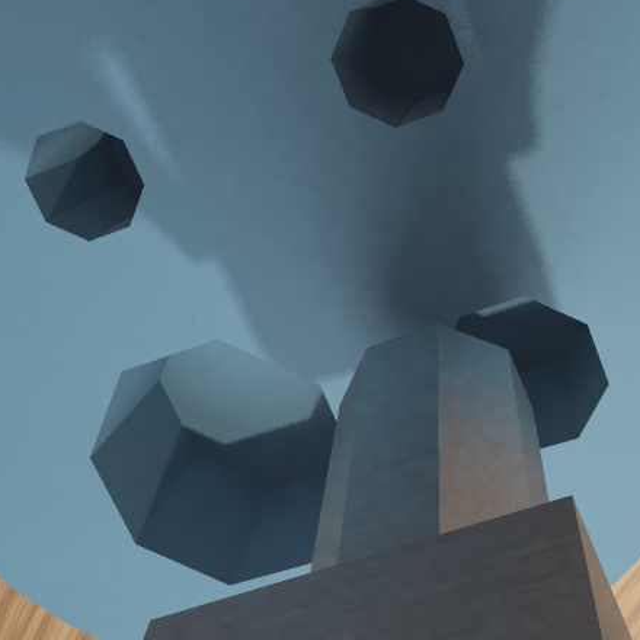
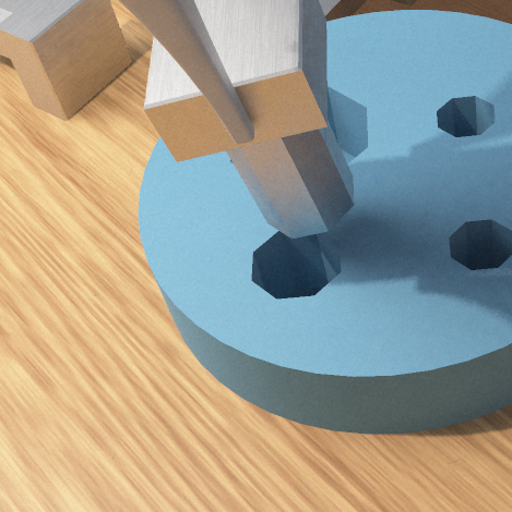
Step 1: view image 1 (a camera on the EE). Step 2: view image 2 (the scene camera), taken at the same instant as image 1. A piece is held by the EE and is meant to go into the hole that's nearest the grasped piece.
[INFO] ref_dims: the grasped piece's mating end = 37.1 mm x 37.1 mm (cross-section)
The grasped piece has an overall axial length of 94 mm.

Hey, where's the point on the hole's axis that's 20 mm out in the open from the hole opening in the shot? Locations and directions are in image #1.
(520, 423)
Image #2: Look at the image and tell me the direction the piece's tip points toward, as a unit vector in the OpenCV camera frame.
[0.30, 0.57, 0.76]
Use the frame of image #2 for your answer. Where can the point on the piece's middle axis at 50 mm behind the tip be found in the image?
(269, 119)
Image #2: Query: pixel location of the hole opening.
(296, 262)
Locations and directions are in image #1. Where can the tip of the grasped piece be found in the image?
(436, 403)
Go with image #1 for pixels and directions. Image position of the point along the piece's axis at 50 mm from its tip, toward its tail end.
(436, 605)
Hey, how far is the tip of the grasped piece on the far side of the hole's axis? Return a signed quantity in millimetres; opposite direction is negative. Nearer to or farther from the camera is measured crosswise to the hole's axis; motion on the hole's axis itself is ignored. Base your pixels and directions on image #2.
+13.1
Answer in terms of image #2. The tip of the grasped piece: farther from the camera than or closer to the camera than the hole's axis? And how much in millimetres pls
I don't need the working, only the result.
Farther, 13.1 mm
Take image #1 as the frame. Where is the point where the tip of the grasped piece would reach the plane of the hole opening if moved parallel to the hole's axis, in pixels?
(443, 362)
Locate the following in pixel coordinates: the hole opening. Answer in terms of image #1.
(520, 378)
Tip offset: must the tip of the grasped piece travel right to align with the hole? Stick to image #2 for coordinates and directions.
No
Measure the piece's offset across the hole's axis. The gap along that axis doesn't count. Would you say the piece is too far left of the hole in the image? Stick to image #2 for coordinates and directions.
No
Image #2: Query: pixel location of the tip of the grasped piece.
(311, 202)
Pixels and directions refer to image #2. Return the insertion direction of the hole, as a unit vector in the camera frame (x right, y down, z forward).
[0.14, 0.62, 0.77]
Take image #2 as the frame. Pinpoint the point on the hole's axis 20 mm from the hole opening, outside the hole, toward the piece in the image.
(287, 230)
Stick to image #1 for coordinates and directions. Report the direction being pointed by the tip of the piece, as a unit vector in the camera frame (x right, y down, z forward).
[0.00, -0.39, 0.92]
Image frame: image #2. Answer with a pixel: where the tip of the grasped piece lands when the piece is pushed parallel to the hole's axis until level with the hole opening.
(318, 232)
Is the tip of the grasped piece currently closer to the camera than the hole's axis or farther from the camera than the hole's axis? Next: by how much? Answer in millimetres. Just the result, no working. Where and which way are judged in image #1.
Closer, 2.2 mm
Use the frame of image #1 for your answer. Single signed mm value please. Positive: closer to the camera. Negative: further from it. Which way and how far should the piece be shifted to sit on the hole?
-2.2
